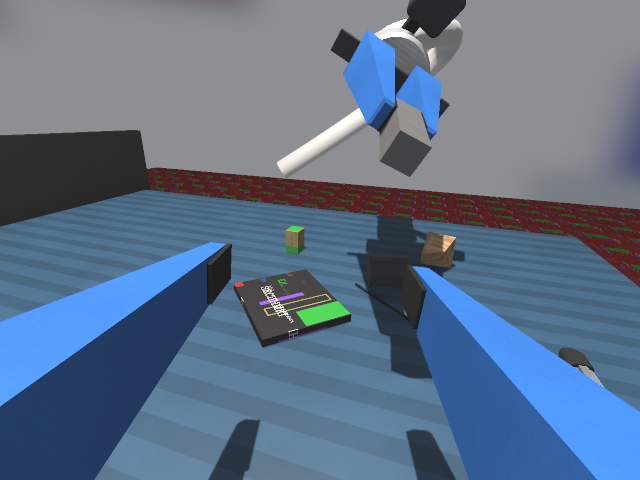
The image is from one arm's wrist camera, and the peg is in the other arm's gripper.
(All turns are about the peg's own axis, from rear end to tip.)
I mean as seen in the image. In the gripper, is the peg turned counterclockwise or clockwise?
Counterclockwise
